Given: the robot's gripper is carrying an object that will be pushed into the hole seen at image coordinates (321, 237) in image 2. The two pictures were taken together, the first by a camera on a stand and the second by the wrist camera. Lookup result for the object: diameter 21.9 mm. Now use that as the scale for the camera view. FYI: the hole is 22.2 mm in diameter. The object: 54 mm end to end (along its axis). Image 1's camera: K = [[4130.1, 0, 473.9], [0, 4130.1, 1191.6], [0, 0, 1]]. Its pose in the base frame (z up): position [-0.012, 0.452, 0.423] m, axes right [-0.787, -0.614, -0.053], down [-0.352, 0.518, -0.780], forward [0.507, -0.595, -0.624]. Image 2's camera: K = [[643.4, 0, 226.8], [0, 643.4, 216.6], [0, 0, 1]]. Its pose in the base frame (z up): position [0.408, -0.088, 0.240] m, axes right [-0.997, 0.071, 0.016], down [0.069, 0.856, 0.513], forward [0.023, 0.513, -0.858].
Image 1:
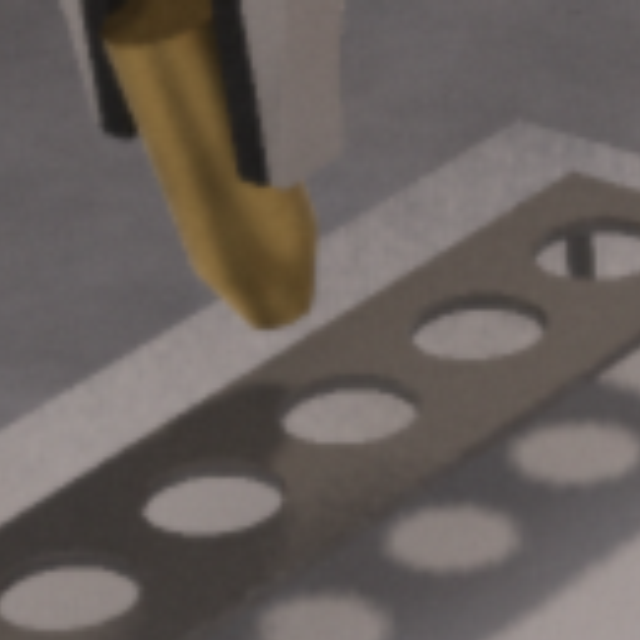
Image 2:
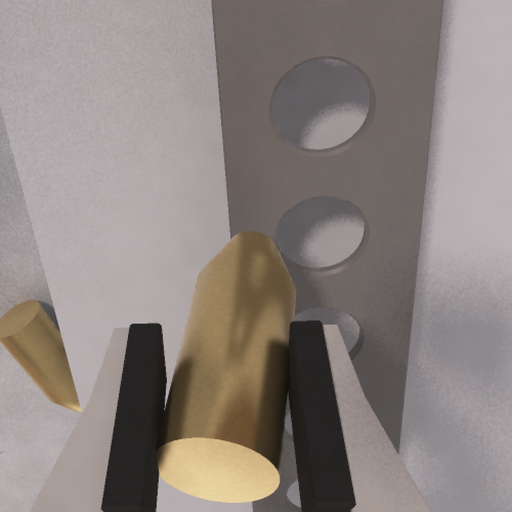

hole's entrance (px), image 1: x=348, y=408
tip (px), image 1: x=280, y=311
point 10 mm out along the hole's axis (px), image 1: x=344, y=352
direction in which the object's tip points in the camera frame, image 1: [0.30, 0.73, 0.62]
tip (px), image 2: x=252, y=249
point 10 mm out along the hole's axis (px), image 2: x=327, y=260
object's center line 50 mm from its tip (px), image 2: x=219, y=448
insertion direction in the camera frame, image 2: [-0.02, -0.51, 0.86]
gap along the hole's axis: 10.5 mm
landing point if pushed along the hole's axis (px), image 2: x=250, y=225
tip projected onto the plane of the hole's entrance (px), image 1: x=285, y=369
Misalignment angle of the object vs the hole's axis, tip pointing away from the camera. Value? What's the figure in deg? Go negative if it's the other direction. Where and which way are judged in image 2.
-9
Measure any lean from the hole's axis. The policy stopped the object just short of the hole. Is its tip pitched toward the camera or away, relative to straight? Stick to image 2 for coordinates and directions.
Its tip is pitched toward the camera.
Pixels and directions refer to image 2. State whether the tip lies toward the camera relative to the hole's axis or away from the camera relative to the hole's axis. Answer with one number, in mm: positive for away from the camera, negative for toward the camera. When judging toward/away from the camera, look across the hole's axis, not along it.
-7.1
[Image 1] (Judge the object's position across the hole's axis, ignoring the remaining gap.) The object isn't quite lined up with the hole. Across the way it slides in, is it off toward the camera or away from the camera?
away
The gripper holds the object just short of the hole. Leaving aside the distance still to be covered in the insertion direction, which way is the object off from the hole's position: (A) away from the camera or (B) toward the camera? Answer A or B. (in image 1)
A
